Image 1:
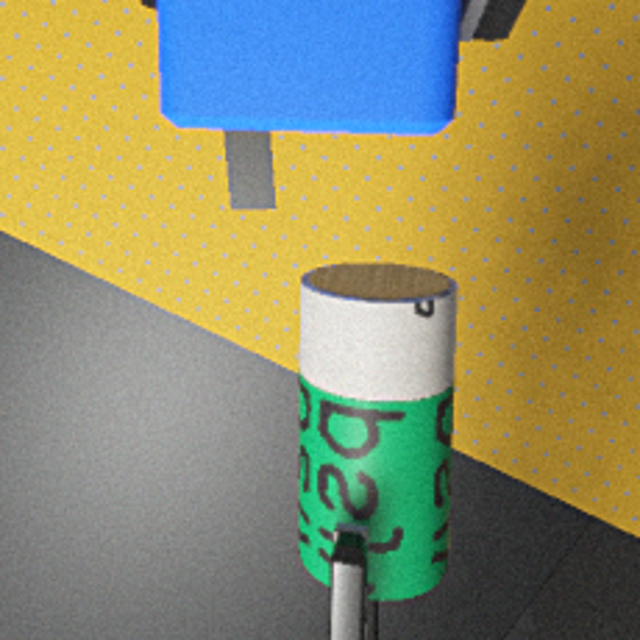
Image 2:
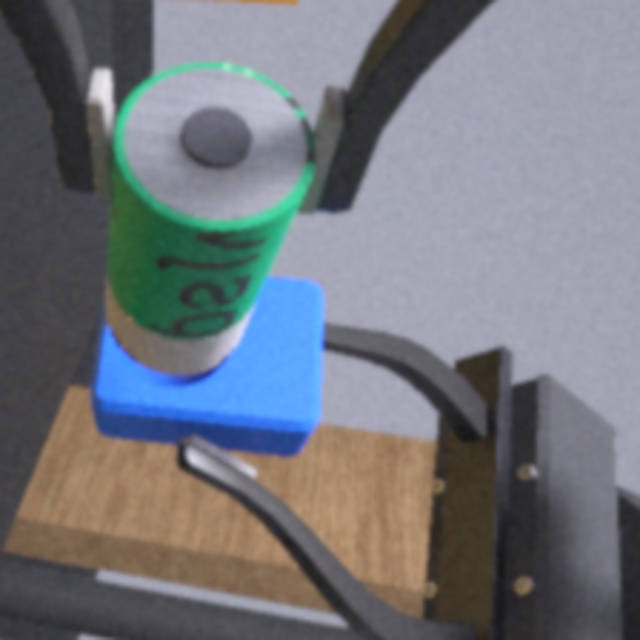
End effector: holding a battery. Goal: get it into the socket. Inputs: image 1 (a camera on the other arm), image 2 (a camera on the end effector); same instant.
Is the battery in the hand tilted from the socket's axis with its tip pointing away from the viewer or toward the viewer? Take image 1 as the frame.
Away
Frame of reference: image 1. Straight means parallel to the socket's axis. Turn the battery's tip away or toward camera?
toward
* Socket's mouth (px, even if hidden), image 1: (323, 102)
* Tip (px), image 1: (377, 279)
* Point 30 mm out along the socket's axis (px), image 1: (319, 277)
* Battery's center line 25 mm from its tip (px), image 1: (374, 419)
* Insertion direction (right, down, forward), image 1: [-0.01, -0.97, -0.23]
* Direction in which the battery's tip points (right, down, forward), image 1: [-0.01, -0.99, -0.15]
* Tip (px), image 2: (175, 311)
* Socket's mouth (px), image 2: (173, 333)
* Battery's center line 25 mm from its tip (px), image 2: (191, 242)
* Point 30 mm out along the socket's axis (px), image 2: (177, 264)
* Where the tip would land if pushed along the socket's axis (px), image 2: (171, 373)
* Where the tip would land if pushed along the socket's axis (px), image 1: (384, 104)
